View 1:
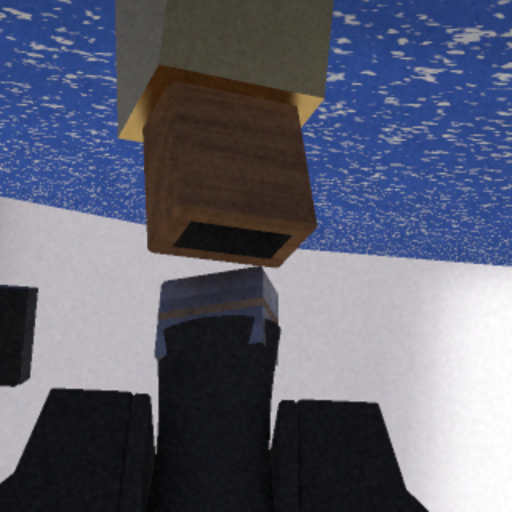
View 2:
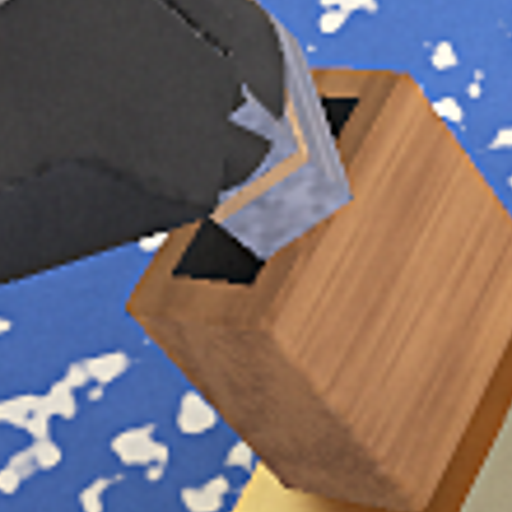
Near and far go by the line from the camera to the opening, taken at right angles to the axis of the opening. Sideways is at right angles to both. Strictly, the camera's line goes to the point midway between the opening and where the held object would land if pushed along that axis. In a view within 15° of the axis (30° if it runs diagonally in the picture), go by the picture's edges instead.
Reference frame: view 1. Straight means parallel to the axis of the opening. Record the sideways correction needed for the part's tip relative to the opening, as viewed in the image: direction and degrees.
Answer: Left, 7°
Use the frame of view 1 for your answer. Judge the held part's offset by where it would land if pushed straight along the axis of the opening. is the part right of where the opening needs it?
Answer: no
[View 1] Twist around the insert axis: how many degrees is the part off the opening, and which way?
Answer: 43°, counterclockwise
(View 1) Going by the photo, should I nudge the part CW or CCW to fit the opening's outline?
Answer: Nudge it 43° CW.
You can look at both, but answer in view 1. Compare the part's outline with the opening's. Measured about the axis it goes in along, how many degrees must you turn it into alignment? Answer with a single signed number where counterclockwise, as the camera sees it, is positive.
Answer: -43 degrees
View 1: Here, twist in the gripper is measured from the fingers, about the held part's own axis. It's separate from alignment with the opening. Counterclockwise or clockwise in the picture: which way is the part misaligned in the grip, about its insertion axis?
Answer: counterclockwise
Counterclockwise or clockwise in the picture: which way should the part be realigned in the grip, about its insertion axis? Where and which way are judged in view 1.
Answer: clockwise
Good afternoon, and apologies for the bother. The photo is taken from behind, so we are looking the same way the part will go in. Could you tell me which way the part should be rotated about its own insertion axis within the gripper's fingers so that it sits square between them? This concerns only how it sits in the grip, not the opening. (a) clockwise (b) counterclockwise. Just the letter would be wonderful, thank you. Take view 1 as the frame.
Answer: a
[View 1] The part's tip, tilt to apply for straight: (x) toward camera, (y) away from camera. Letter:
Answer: x
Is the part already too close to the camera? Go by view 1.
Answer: No
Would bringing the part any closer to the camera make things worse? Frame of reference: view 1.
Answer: No
